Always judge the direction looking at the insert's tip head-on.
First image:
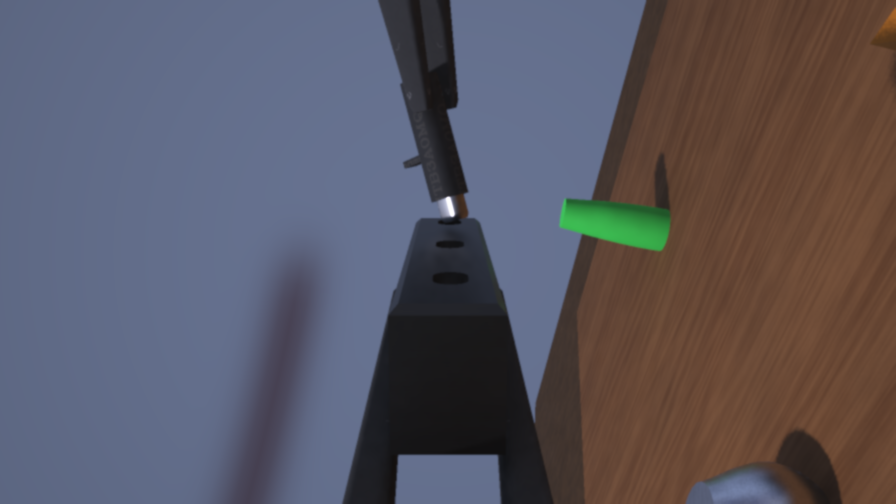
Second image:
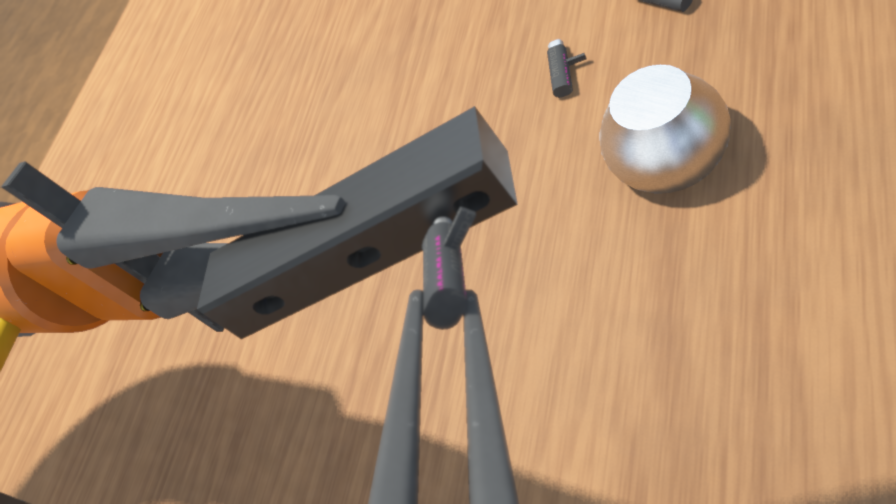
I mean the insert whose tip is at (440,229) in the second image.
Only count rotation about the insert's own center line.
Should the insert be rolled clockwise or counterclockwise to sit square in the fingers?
Clockwise
